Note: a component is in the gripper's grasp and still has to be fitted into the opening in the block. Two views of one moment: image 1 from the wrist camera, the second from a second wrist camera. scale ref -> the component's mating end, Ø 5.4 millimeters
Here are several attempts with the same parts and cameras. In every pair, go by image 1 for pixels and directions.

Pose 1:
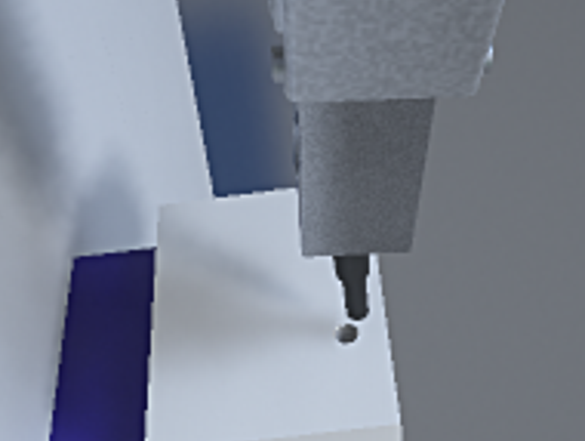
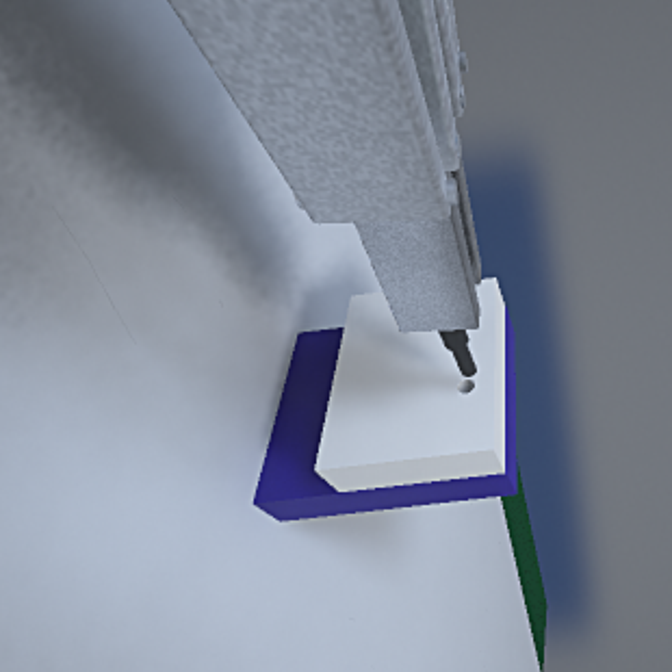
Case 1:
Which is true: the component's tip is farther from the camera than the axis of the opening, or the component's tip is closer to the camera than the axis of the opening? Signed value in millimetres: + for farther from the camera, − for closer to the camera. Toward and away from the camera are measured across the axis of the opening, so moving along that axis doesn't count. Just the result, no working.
0.0
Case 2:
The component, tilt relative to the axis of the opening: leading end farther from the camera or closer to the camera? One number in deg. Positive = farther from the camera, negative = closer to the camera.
-3
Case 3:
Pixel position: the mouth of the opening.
(346, 333)

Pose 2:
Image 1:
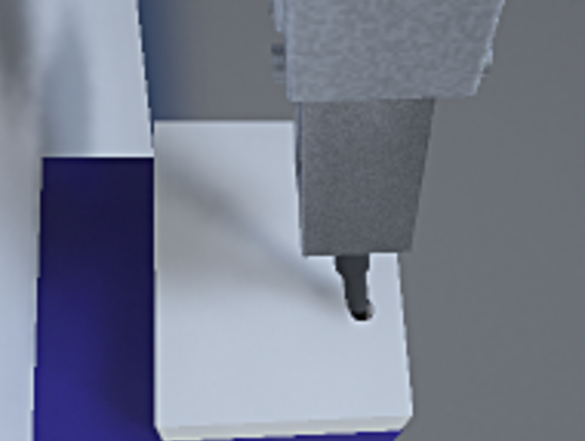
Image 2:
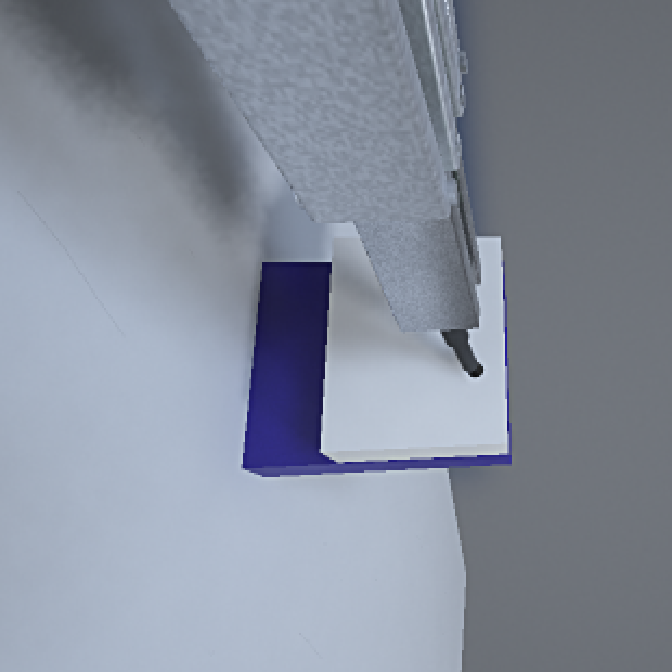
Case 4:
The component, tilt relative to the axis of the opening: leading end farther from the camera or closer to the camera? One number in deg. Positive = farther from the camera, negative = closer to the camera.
-12
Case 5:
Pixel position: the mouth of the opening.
(361, 309)

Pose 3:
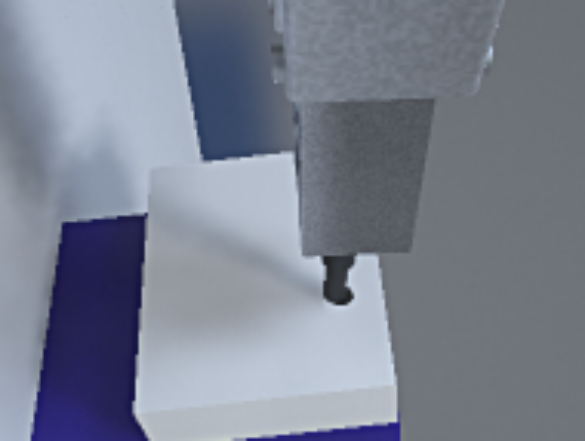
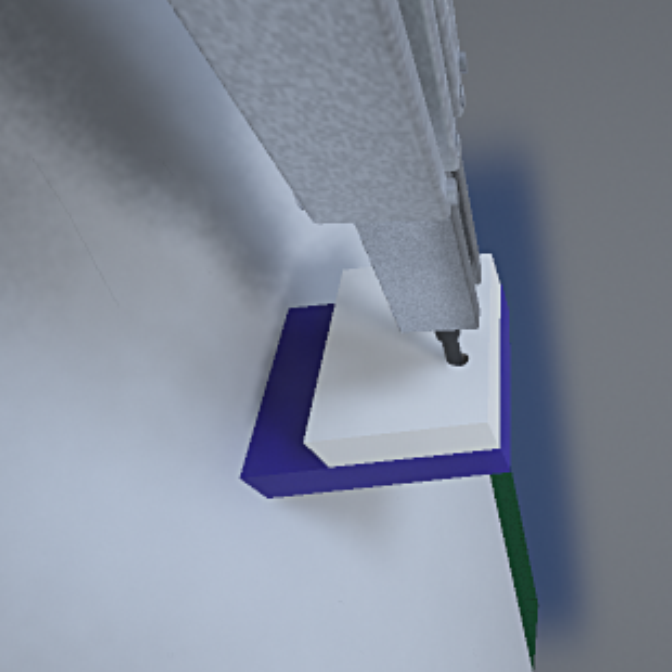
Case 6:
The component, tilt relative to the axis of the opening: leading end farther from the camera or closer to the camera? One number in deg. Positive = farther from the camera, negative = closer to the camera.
+5
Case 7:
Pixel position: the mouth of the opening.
(341, 295)

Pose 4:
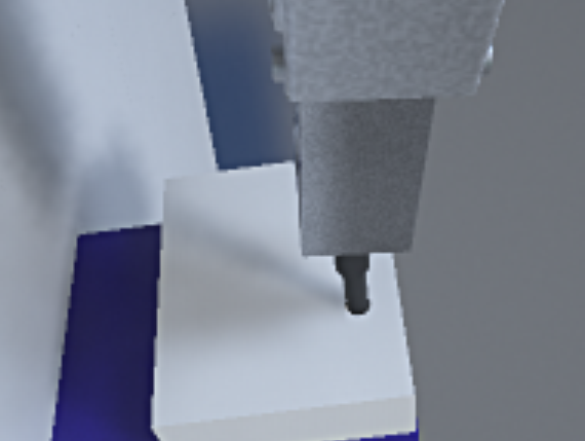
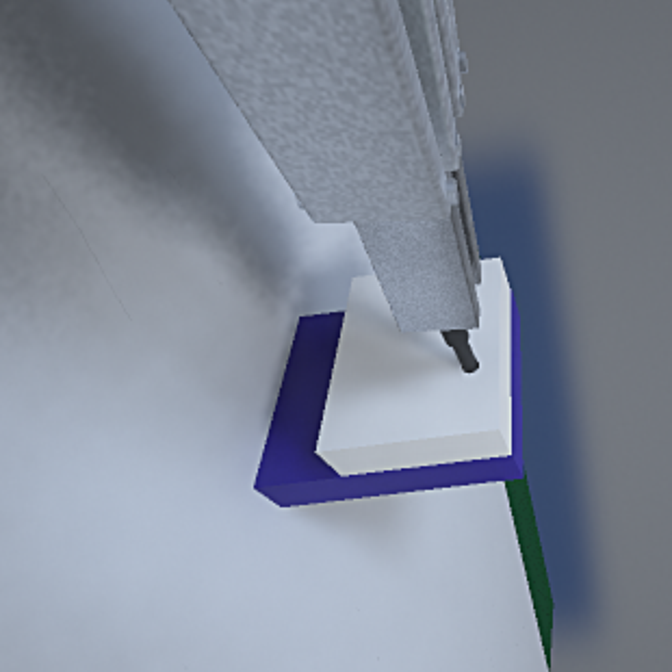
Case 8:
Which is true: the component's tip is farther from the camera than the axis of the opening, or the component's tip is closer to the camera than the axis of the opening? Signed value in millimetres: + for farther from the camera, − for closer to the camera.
0.0
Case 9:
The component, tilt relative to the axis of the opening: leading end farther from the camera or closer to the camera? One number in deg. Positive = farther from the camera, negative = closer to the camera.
0
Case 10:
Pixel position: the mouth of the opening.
(357, 304)

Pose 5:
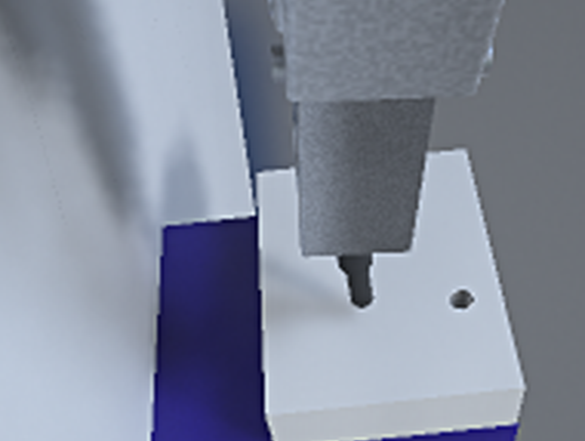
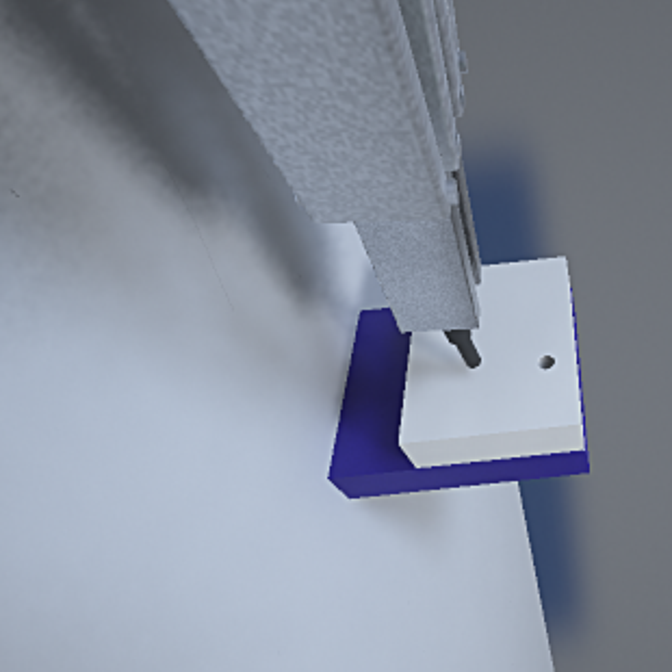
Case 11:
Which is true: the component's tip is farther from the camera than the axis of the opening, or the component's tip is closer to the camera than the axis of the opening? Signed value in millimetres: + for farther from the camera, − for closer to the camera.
-3.4
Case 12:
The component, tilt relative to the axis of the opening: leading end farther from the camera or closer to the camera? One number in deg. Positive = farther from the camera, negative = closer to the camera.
+2
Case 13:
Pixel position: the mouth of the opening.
(461, 299)
